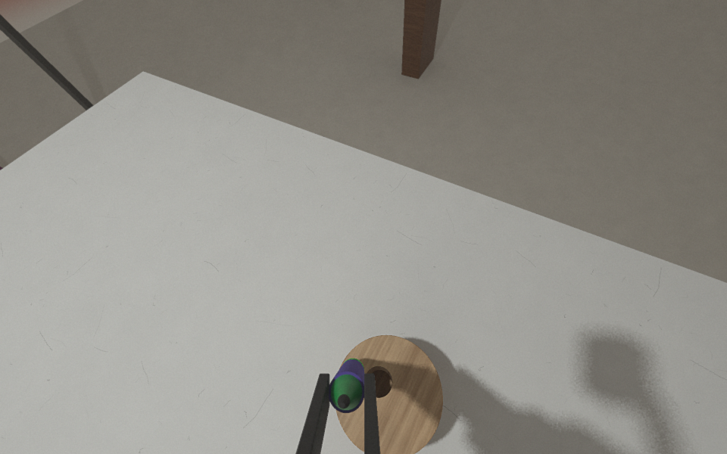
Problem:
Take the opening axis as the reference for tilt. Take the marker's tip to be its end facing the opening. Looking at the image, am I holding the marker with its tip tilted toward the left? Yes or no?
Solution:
Yes
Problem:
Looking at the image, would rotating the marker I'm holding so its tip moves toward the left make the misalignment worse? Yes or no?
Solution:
Yes
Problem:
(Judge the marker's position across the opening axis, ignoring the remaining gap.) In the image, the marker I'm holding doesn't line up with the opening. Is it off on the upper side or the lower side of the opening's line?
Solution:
upper
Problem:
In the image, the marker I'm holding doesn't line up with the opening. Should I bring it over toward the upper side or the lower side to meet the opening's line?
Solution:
lower
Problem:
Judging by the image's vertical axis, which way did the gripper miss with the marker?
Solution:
Up
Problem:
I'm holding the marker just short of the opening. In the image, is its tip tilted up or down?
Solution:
Up
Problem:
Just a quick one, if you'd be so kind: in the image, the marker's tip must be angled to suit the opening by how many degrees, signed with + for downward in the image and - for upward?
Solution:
+10°
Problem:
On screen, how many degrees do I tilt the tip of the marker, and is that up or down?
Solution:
10°, down
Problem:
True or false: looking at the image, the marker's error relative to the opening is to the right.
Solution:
False
